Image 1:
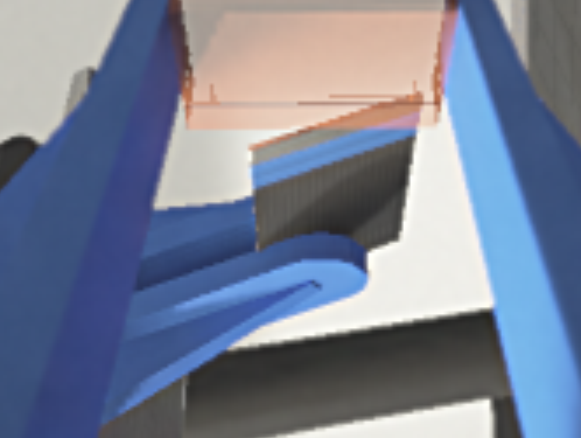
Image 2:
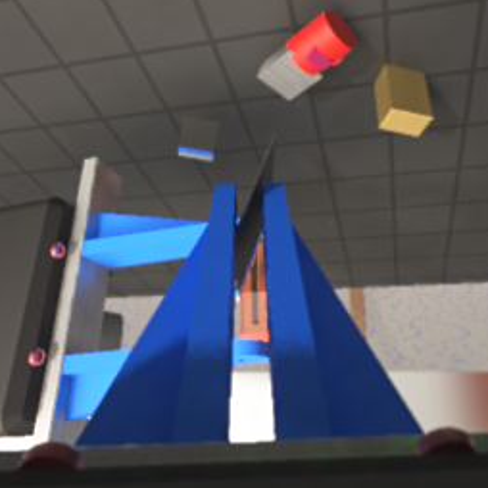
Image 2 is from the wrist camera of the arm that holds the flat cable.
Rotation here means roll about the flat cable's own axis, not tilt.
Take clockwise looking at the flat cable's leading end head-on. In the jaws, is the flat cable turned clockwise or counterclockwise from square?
counterclockwise

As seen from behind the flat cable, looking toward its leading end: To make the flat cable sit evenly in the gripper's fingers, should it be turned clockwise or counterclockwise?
counterclockwise

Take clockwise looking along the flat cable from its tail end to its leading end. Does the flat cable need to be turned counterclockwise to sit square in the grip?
yes

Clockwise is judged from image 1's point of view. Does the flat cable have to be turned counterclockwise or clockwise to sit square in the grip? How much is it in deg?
20.4° clockwise
